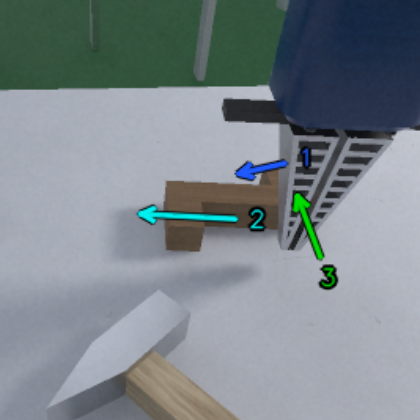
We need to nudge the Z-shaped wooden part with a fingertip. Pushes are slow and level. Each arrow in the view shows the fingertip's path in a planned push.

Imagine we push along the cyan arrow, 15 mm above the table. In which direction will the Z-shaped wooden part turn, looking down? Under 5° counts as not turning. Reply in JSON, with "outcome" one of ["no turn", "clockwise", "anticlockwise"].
{"outcome": "clockwise"}
